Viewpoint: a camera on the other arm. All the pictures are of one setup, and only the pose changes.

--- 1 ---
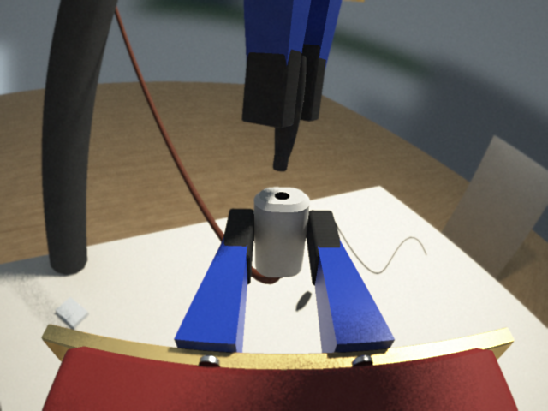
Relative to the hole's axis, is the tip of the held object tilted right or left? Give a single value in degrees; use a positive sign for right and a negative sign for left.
-6
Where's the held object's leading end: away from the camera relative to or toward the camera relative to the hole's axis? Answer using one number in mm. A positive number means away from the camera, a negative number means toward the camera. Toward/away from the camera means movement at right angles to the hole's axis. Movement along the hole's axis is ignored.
1.4
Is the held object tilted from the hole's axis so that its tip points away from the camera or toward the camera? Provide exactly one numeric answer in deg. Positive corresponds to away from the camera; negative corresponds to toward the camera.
-9

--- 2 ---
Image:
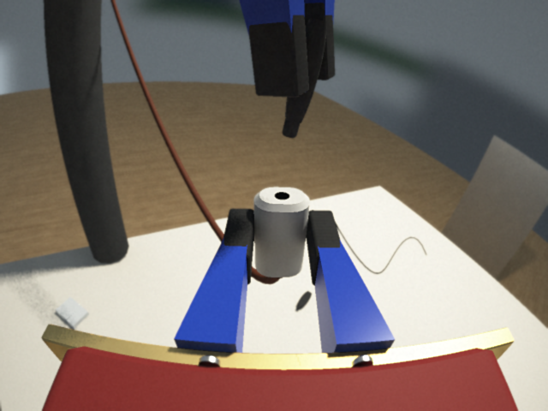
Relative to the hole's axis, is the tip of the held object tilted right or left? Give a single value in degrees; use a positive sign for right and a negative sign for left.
-11
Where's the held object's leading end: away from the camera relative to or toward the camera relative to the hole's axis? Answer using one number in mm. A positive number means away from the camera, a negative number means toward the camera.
3.2
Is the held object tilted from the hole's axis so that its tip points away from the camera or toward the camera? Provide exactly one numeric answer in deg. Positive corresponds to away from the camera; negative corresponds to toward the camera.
-4

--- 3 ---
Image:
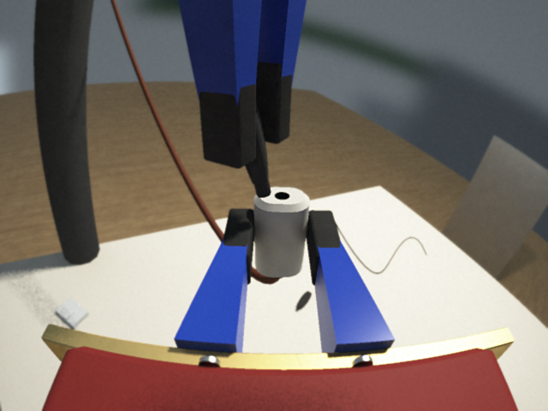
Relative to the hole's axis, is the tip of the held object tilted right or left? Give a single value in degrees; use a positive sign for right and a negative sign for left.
13
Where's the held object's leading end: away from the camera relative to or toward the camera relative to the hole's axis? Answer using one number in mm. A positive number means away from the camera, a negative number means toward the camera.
-4.9
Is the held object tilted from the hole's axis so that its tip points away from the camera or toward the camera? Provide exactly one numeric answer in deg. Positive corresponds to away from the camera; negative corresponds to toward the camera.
-8
